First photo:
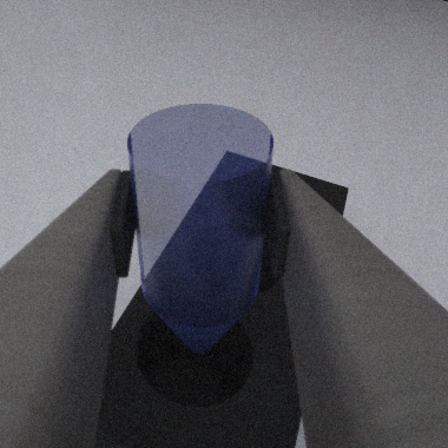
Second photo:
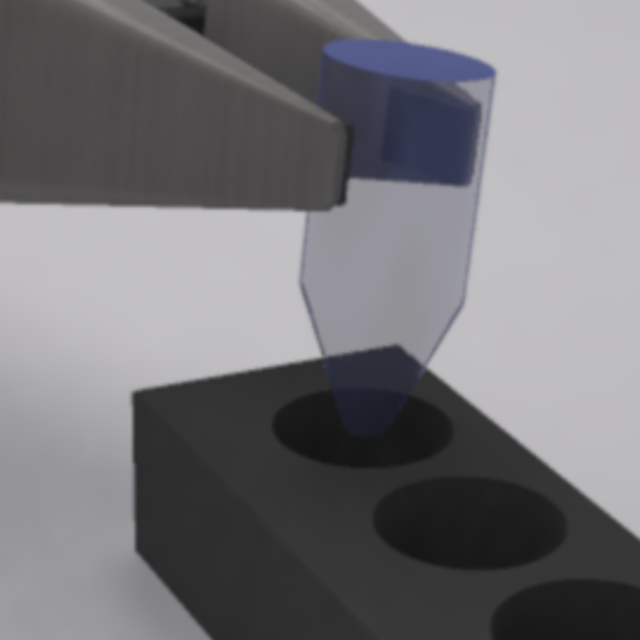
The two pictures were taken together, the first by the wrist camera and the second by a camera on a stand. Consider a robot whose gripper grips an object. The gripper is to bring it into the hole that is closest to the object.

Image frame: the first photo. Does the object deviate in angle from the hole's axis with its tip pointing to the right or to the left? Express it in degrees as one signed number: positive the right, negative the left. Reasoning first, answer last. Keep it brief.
Tip at [200, 342]
50 mm back along its center line: [200, 194]
If it were straight, that would be at [229, 195]
The difference has a component of 28.7 px to the left
At about 4.86 px/mm, that's 28.7 / 4.86 = 5.9 mm
Its rear end leans asin(5.9 / 50) = 7° that way, so its tip points to the right
Final answer: +7
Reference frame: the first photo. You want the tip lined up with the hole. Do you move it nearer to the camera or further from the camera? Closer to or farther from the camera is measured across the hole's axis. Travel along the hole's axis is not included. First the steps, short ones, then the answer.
The first photo: tip at [200, 342], hole at [194, 348]
The second photo: tip at [365, 429], hole at [363, 426]
Let g be the gap along the axis, d the offset away from the first photo's camera, and s the offset to the right in the first photo
s ≈ 1.1 mm
In the first photo it looks 1.9 mm out along the axis: 0.57 g + 0.82 d - 0.01 s = 1.9
In the second photo it looks -0.5 mm out along the axis: 0.9 g - 0.34 d - 0.28 s = -0.5
Solving: g = 0.5 mm, d = 2.0 mm
Final answer: Nearer
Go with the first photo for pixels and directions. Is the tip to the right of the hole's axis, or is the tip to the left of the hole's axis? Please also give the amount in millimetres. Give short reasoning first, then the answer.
Tip at [200, 342], hole at [194, 348]
Gap along the axis ≈ 0.6 mm
Pushed straight in, it lands at [200, 343]
Its miss has a component of 4.2 px to the right
Scale that way ≈ 3.8 px/mm
Offset = 4.2 / 3.8 = 1.1 mm
Final answer: Right, 1.1 mm
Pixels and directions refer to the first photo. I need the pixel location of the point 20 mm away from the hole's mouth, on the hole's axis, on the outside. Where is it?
[204, 298]
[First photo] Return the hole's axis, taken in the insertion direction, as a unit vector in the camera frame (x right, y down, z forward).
[-0.12, 0.81, 0.57]
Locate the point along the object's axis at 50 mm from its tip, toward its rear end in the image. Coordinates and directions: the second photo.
[400, 143]
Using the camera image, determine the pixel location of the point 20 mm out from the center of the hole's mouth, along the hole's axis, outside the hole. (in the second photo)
[367, 319]
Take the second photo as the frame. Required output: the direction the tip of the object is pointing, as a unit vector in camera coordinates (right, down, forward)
[-0.16, 0.92, 0.37]
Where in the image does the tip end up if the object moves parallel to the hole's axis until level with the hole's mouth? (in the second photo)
[365, 432]
